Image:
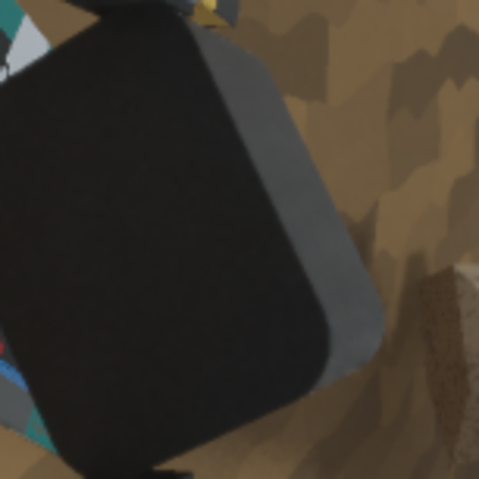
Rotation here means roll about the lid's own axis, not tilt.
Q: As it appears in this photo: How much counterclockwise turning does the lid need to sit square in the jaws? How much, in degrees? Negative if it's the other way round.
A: -26.5
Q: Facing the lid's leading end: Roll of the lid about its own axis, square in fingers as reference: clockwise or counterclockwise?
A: clockwise
